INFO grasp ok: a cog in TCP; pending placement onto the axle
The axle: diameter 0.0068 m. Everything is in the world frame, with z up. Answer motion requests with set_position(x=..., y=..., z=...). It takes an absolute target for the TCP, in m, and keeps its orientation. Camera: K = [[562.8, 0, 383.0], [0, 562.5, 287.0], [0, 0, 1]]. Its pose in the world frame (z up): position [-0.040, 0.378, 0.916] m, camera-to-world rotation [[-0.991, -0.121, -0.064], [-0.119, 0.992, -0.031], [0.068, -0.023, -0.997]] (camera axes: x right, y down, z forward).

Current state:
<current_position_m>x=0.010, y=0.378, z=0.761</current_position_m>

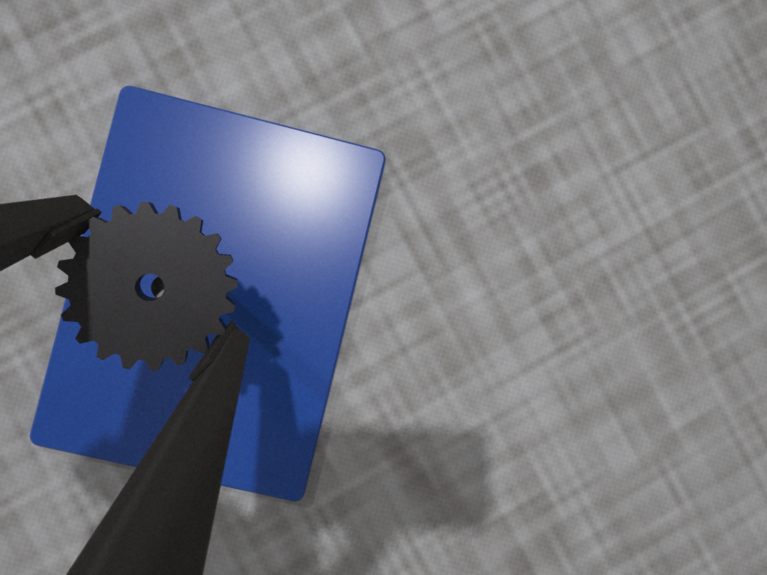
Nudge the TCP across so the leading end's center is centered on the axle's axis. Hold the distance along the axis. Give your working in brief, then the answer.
Now at x=0.010, y=0.378, z=0.761
Move by x=-0.001, y=0.001, z=0.000
x: 0.010 - 0.001 = 0.009
y: 0.378 + 0.001 = 0.379
z: 0.761 + 0.000 = 0.761
=> set_position(x=0.009, y=0.379, z=0.761)
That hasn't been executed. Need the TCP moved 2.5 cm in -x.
set_position(x=-0.015, y=0.378, z=0.761)
